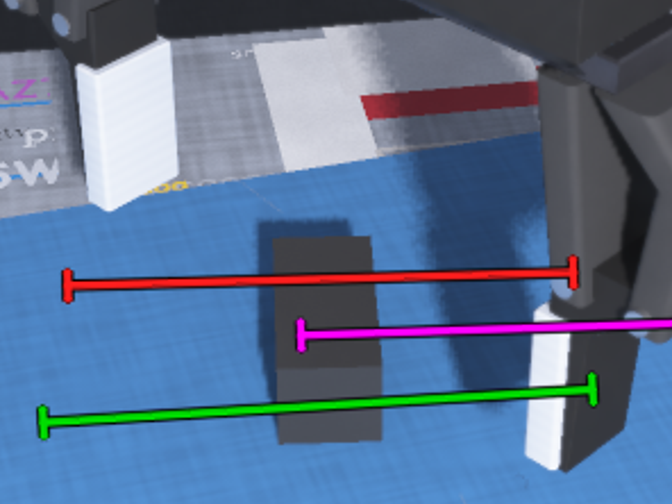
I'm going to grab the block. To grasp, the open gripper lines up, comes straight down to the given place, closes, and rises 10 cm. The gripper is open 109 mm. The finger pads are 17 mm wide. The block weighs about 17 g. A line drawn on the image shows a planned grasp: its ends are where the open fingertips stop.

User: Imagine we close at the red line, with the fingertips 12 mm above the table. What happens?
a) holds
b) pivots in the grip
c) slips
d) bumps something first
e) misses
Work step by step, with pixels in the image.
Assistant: Open fingertips: (67, 285) and (573, 272)
Way in: clear.
The fingers overlap it by 7 mm from their tips.
Width at the pads: 20 mm
Once gripped, the pads press on it head-on.
Weight: about 17 g
Center of mass: (325, 337), 18 mm horizontally from the middle of where it's gripped
The pads can hold that.
Answer: a
